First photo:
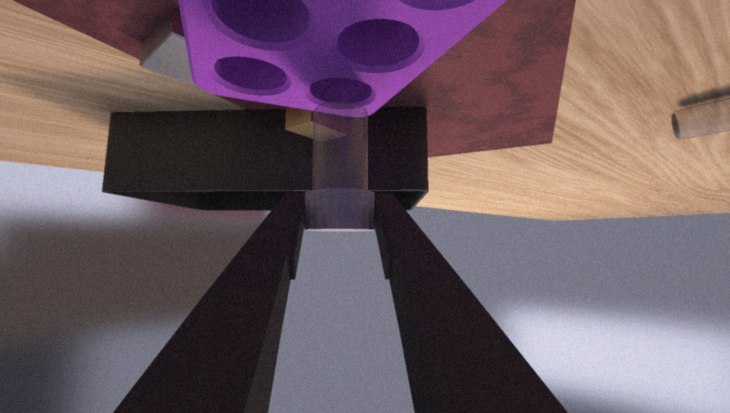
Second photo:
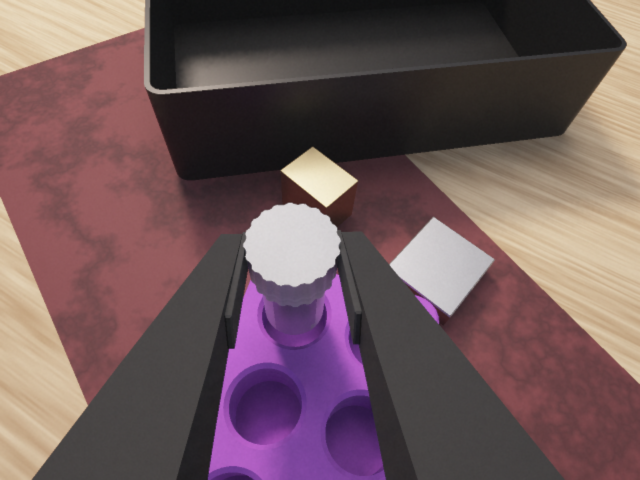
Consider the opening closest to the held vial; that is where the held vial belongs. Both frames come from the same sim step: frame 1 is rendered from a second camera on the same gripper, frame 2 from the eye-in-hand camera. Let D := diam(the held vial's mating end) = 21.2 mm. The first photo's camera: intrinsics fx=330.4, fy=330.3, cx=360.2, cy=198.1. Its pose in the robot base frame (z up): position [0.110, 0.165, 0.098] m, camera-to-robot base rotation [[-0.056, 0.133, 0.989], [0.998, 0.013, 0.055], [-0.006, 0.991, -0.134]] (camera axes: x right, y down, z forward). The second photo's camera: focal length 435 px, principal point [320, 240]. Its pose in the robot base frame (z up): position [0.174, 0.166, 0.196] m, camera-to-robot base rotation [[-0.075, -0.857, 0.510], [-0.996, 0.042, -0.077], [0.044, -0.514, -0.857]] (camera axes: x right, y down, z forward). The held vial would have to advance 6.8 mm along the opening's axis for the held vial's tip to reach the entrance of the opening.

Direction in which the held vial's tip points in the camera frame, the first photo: [0.00, -0.99, 0.13]
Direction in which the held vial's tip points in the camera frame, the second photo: [-0.04, 0.51, 0.86]
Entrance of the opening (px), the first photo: [340, 95]
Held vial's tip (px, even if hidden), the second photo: [294, 307]
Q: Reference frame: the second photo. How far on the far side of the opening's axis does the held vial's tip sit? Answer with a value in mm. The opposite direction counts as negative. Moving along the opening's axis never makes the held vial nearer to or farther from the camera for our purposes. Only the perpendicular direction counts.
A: -0.6
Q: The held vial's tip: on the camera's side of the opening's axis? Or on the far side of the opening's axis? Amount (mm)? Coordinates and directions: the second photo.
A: 0.6 mm to the camera's side
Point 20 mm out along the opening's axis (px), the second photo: [294, 291]
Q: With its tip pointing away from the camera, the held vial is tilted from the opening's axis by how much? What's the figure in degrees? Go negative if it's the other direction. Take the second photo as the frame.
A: 0
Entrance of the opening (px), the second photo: [294, 313]
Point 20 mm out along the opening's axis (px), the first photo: [340, 143]
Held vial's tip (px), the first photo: [340, 110]
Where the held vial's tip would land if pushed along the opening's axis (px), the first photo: [340, 94]
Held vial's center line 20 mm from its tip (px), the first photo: [340, 159]
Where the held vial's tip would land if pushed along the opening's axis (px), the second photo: [294, 314]
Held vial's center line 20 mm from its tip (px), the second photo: [293, 284]
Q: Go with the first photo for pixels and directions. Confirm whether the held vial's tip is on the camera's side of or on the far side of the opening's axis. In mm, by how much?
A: 0.6 mm to the camera's side
